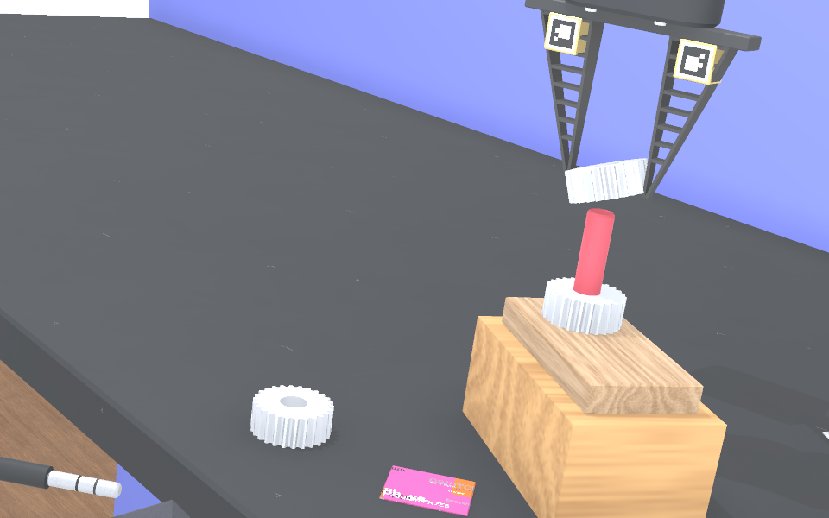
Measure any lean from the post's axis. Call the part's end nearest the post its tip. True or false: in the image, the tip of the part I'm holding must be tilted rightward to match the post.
False
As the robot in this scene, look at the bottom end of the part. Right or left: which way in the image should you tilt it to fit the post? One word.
left
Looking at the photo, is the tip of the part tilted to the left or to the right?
To the right.
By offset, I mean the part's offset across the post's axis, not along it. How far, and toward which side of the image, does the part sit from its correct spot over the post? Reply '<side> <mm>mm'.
right 2.6mm
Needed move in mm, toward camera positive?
3.8 mm
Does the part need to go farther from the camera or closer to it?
Closer to the camera, by 3.8 mm.
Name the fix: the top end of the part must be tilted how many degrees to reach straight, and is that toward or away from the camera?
8 degrees toward the camera
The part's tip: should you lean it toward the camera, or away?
away
